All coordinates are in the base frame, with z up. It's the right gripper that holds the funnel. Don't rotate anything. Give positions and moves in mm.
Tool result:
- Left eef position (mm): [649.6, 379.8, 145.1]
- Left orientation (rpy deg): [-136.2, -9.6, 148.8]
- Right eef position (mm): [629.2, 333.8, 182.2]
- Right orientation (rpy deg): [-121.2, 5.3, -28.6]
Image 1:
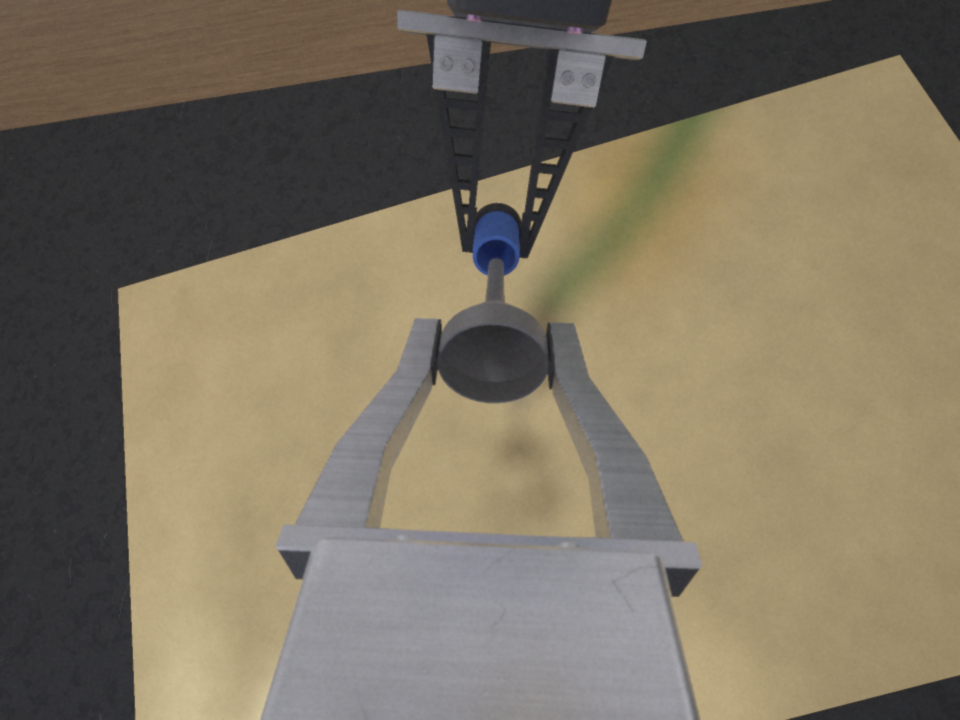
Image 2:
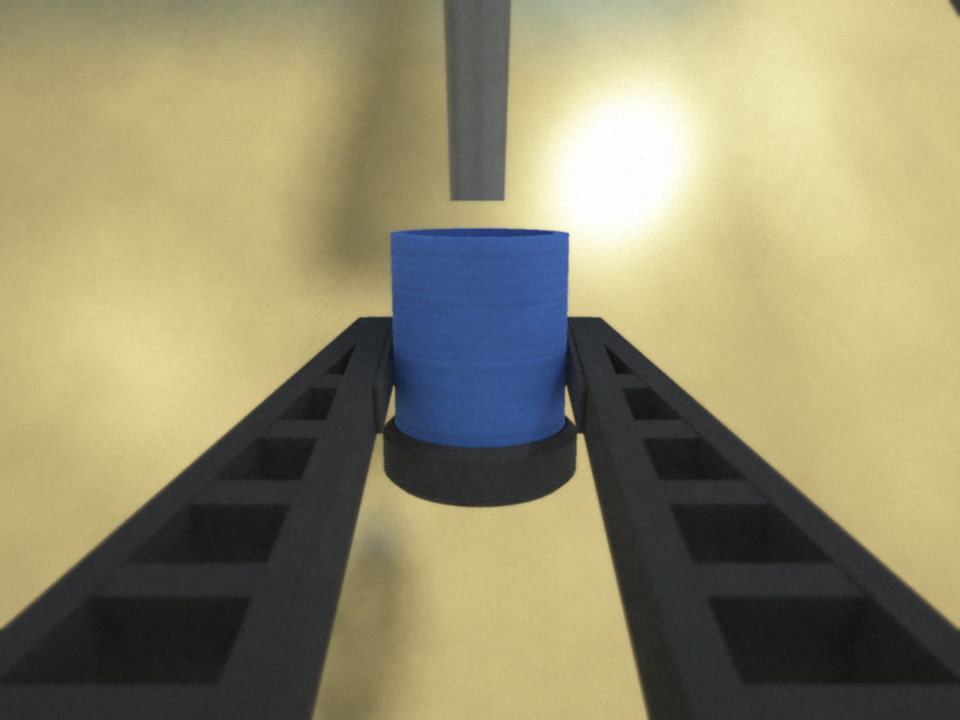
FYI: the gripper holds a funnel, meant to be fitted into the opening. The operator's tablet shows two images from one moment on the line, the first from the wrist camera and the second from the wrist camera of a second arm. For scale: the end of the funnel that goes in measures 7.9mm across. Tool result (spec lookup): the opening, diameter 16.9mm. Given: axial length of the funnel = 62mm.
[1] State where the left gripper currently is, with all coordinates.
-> [649.6, 379.8, 145.1]
